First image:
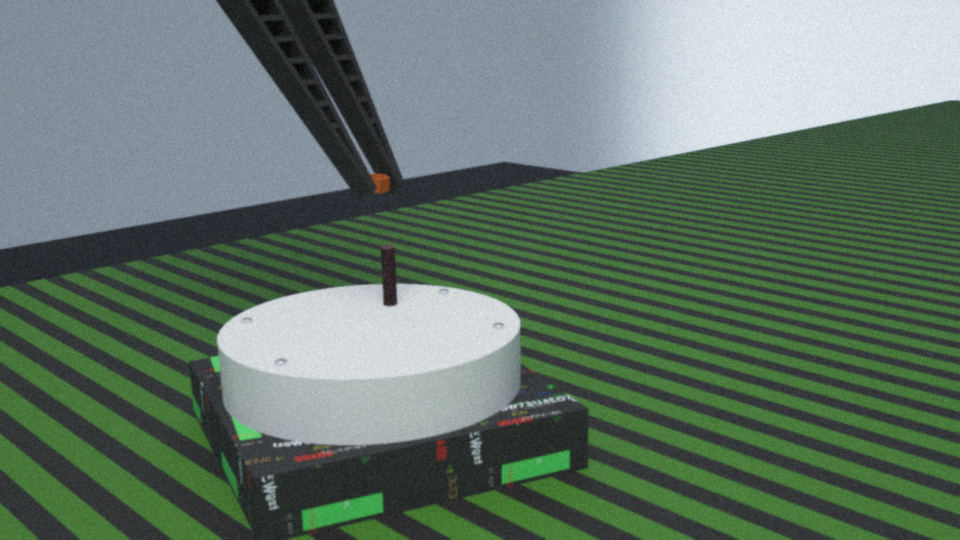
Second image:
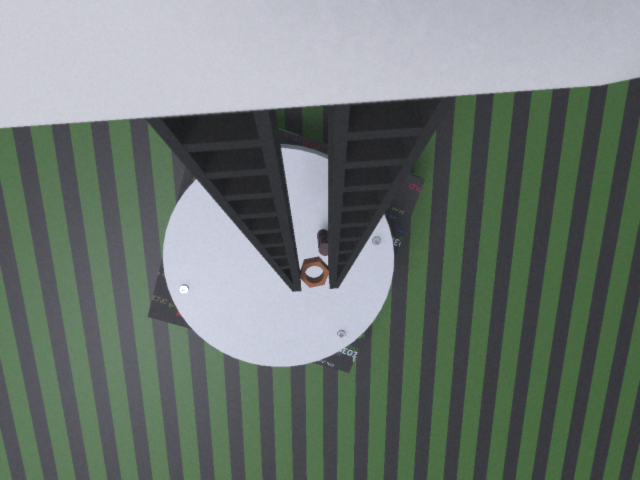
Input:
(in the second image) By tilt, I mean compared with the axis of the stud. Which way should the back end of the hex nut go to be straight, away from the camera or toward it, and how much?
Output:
Toward the camera, 5 degrees.

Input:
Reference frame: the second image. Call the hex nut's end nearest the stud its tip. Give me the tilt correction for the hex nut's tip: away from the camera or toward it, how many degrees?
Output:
Away from the camera, 5°

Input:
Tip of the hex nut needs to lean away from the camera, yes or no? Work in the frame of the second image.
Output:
Yes

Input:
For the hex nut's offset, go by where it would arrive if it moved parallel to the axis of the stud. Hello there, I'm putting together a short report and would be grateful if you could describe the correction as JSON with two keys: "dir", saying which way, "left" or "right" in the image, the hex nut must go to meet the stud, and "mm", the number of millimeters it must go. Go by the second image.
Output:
{"dir": "right", "mm": 5.3}

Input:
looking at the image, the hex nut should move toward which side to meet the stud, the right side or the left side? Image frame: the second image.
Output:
the right side
